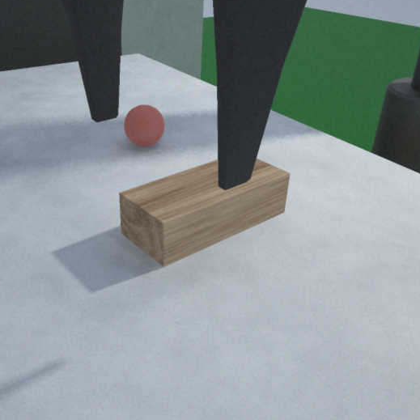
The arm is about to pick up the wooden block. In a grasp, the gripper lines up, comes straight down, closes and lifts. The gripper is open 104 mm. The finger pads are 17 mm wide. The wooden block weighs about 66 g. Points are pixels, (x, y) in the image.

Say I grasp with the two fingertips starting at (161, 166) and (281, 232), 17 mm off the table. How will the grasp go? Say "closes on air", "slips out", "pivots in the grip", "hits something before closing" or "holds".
holds
